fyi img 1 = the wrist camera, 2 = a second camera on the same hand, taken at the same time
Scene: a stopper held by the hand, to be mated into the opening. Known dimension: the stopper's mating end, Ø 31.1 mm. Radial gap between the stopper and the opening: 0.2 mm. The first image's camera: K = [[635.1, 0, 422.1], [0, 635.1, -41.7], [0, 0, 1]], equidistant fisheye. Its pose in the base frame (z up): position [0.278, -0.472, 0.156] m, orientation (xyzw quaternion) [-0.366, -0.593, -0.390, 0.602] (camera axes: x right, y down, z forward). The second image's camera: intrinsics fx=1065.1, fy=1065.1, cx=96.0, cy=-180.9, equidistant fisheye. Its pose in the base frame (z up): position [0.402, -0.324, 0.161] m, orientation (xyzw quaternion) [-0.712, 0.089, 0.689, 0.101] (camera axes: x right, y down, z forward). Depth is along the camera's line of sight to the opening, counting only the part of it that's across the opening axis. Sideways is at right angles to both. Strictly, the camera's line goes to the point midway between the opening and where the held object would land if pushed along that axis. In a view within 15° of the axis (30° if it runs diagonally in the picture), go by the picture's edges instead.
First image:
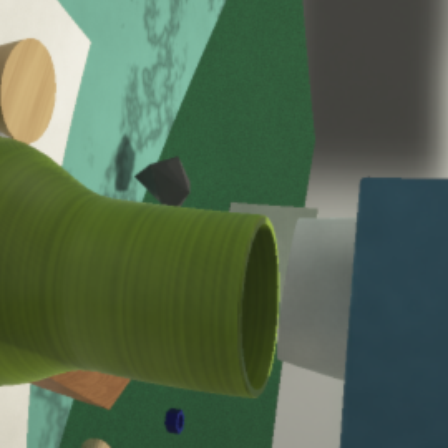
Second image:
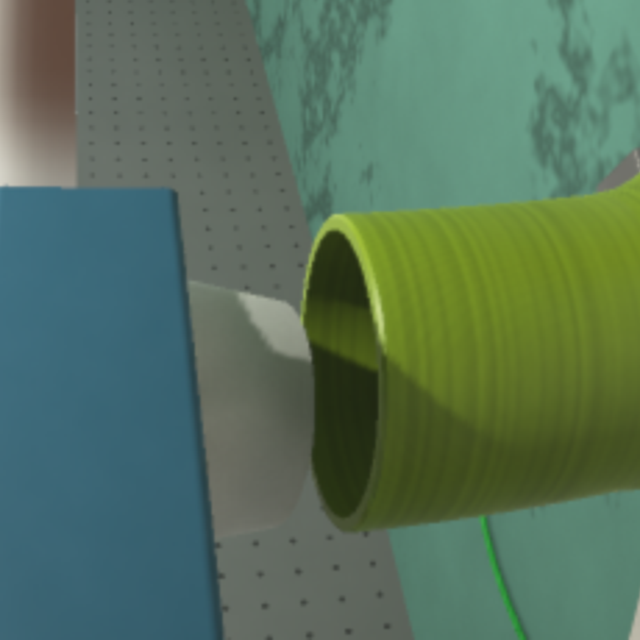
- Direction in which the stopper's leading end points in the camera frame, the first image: [-0.98, -0.16, -0.07]
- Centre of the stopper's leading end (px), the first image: [288, 288]
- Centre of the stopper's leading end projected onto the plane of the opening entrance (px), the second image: [323, 411]
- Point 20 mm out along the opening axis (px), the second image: [144, 381]
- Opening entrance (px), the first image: [262, 307]
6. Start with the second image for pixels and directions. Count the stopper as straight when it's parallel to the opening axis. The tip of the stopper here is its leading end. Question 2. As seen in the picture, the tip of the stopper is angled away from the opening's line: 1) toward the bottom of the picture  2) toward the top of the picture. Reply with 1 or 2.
1
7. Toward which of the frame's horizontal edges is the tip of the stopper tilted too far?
Toward the bottom edge
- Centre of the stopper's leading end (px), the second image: [272, 414]
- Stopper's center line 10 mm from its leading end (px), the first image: [346, 297]
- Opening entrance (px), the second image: [335, 374]
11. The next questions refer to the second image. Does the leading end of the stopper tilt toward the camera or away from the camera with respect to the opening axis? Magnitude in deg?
7 deg away
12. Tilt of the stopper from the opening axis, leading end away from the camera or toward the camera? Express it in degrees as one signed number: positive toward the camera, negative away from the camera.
-7
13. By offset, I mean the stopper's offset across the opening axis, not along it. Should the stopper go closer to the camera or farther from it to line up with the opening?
Closer
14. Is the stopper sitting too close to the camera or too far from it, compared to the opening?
Too far
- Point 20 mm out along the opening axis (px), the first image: [372, 313]
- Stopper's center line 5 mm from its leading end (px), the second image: [228, 414]
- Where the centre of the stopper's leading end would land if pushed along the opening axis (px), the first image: [256, 286]
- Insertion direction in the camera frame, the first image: [-1.00, -0.02, -0.03]
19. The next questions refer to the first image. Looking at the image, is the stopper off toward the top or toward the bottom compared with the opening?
It's off toward the top of the image.
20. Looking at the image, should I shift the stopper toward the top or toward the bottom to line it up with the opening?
Shift it toward the bottom of the image.
